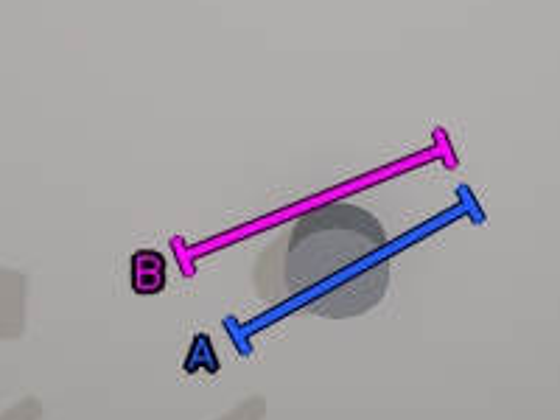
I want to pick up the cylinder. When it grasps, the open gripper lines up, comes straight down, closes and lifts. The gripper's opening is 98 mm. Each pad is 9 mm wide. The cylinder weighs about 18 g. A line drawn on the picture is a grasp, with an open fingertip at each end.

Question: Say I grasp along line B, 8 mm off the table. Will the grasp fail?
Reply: Yes
